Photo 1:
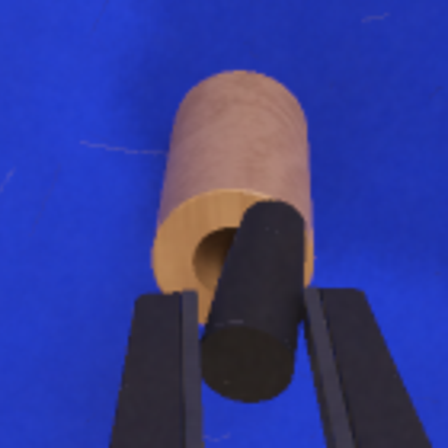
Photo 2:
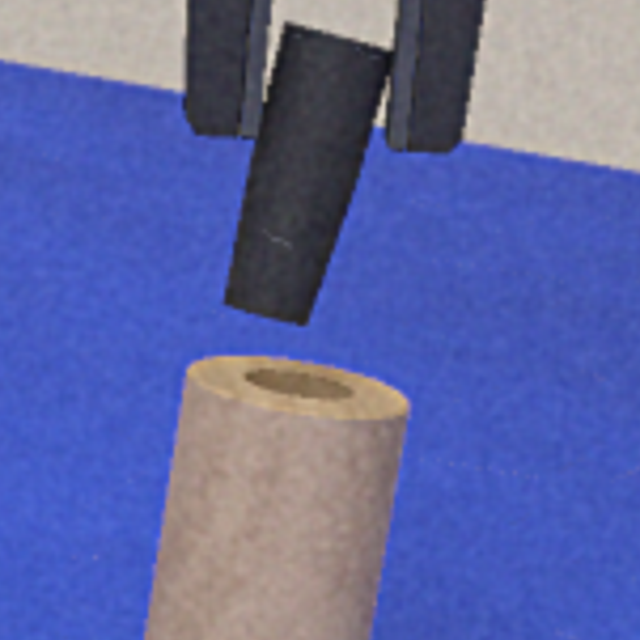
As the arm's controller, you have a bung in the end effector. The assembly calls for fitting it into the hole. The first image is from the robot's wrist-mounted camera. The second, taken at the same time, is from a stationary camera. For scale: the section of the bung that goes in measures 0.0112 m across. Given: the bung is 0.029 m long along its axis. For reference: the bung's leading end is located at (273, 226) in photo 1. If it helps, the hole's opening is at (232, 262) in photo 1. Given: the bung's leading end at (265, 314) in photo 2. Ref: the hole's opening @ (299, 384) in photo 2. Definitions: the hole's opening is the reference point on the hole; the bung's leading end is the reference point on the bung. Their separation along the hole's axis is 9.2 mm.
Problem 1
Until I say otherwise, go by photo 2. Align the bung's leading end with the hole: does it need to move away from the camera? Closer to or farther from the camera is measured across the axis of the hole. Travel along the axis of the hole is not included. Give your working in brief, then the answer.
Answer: Photo 2: tip at (265, 314), hole at (299, 384)
Photo 1: tip at (273, 226), hole at (232, 262)
Let g be the gap along the axis, d the offset away from photo 2's camera, and s the offset to the right in photo 2
s ≈ -4.7 mm
In photo 2 it looks 6.5 mm out along the axis: 0.98 g + 0.22 d = 6.5
In photo 1 it looks -5.3 mm out along the axis: 0.49 g + 0.87 d - 0.05 s = -5.3
Solving: g = 9.2 mm, d = -11.6 mm
Final answer: Yes

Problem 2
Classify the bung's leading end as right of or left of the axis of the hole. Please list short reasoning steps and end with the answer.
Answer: Tip at (265, 314), hole at (299, 384)
Gap along the axis ≈ 9.2 mm
Pushed straight in, it lands at (250, 401)
Its miss has a component of 44.7 px left
Scale that way ≈ 9.58 px/mm
Offset = 44.7 / 9.58 = 4.7 mm
Final answer: Left

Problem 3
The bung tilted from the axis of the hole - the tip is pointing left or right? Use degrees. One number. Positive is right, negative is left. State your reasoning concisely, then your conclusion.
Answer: Tip at (265, 314)
20 mm back along its center line: (315, 126)
If it were straight, that would be at (295, 124)
The difference has a component of 19.8 px right
At about 9.83 px/mm, that's 19.8 / 9.83 = 2.0 mm
Its tail end leans asin(2.0 / 20) = 6° that way, so its tip points left
Final answer: -6

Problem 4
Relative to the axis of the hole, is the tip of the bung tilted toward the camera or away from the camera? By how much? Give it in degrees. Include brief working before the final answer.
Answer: If it were straight, the bung would be seen about 78° from end-on
It's seen about 86° from end-on
Its tail end leans 86 - 78 = 8° away from the camera, so its tip points toward the camera
Final answer: Toward, 8°
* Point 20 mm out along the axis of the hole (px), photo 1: (228, 335)
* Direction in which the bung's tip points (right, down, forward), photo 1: [0.14, -0.57, 0.81]
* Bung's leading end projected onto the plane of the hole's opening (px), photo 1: (273, 196)

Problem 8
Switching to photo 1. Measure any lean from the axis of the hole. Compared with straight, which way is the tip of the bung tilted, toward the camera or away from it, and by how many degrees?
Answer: Toward the camera, 7°

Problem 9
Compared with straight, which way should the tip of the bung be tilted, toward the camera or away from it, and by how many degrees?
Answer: Away from the camera, 7°

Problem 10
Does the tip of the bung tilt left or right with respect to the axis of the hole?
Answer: Right

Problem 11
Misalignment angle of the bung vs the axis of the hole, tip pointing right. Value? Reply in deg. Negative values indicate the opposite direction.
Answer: 6
